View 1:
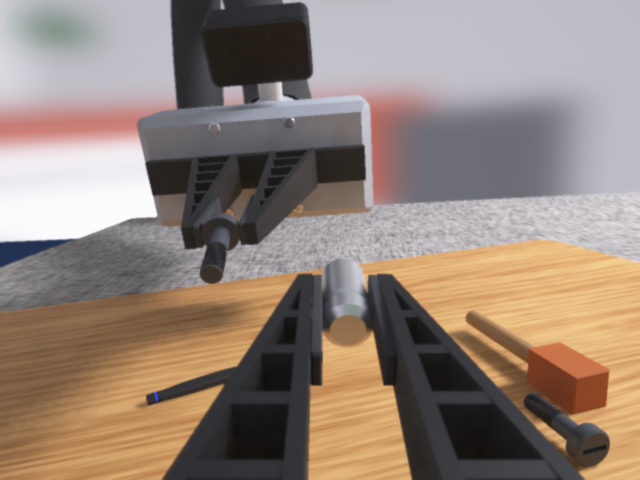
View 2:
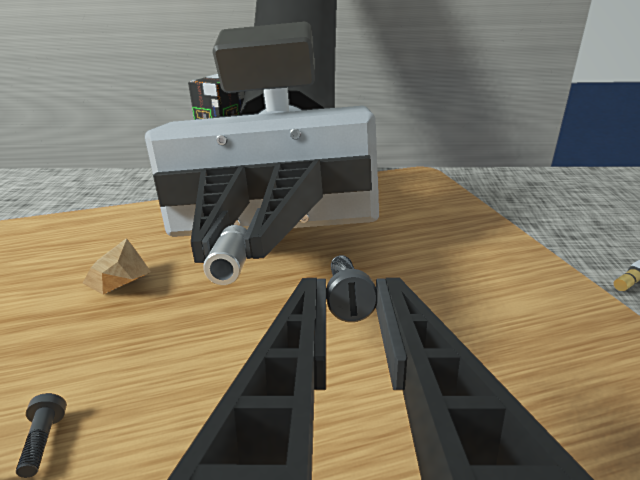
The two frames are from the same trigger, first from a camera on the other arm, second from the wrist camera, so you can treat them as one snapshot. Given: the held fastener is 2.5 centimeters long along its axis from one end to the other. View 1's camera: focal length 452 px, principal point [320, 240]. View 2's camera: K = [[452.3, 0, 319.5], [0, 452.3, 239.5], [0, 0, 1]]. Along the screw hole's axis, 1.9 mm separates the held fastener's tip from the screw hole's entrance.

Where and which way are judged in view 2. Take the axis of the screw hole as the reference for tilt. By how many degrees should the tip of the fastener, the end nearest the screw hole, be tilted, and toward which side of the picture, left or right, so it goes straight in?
2° to the right
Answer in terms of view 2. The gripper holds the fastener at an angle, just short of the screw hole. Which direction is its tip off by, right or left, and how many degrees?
Left, 2 degrees
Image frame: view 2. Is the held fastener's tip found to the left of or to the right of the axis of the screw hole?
Right
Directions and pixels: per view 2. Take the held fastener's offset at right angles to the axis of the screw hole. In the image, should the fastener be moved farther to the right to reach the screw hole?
No
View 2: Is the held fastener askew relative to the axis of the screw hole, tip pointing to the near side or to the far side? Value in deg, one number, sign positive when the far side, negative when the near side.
8
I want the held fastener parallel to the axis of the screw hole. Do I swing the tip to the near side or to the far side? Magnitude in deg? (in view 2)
Near side, 8°
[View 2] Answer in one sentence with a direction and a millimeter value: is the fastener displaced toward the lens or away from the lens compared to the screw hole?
It is displaced 9.7 mm toward the lens.
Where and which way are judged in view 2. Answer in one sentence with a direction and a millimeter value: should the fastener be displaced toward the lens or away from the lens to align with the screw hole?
It should be displaced 9.7 mm away from the lens.
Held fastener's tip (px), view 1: [210, 274]
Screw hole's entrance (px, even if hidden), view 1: [342, 276]
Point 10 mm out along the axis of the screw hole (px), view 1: [340, 260]
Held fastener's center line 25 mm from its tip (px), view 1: [222, 229]
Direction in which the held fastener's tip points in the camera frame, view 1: [0.08, 0.48, -0.87]
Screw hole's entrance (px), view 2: [221, 269]
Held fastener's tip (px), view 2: [341, 265]
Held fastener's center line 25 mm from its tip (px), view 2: [352, 299]
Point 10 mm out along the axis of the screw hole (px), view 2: [213, 286]
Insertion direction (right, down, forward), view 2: [0.01, -0.36, 0.93]
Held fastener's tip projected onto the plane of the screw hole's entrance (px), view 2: [341, 262]
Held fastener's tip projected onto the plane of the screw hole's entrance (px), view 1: [209, 278]
